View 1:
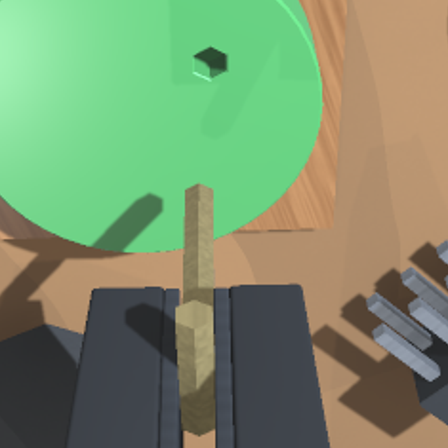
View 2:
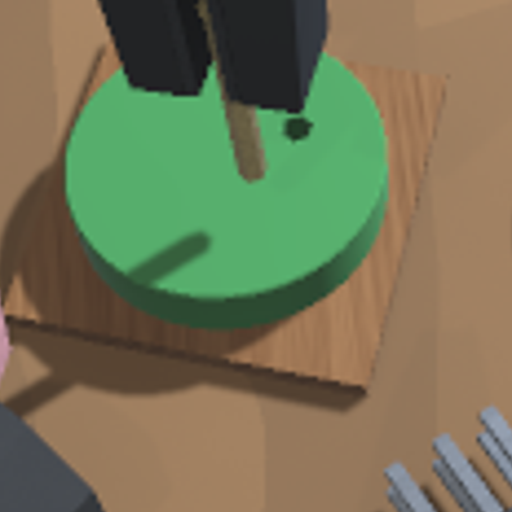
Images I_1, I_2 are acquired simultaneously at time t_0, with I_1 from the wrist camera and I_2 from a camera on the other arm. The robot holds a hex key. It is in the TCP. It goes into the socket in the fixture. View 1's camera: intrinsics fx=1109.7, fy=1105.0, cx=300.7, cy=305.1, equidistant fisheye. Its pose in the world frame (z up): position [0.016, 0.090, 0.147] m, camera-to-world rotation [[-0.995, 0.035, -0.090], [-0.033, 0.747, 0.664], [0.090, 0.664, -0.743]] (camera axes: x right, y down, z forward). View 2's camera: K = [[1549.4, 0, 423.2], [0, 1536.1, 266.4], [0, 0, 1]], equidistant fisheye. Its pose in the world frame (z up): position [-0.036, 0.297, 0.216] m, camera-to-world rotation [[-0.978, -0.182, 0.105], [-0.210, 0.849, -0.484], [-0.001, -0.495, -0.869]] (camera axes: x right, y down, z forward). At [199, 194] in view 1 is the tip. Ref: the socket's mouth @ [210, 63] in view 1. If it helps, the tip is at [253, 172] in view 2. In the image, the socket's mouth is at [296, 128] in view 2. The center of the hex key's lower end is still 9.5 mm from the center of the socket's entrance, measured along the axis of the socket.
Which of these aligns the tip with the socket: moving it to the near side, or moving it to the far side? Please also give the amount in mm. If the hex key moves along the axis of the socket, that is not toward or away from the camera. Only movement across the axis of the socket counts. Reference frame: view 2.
Far side, 13.5 mm
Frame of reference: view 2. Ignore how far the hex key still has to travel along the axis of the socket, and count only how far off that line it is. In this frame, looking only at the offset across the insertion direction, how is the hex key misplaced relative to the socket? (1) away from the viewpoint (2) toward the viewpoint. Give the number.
2
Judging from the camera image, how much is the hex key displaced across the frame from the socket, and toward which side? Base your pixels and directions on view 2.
7.5 mm toward the left
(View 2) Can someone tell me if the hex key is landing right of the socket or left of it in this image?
It's landing left of it.
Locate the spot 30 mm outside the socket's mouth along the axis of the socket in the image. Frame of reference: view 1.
[216, 191]
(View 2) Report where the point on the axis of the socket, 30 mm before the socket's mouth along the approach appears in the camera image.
[281, 9]
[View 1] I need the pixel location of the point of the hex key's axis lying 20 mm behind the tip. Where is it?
[198, 289]
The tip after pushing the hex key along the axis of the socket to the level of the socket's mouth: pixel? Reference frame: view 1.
[198, 156]
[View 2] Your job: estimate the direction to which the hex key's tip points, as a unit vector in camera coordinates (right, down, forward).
[0.02, 0.50, 0.87]
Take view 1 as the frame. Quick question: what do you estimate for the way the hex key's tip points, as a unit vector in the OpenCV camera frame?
[-0.07, -0.66, 0.74]
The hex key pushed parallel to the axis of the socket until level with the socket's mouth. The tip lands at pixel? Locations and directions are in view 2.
[259, 205]
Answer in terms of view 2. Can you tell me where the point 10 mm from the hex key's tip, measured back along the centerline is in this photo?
[245, 134]
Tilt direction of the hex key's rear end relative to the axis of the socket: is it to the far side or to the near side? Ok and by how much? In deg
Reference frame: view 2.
Far side, 0.5°
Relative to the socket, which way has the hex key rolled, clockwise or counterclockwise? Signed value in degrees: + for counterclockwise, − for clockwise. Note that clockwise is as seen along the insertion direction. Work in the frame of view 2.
+0.1
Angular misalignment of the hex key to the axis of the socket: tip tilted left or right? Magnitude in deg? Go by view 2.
Right, 1.3°
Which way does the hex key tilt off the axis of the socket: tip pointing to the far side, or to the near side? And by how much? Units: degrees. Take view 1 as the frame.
0.0°
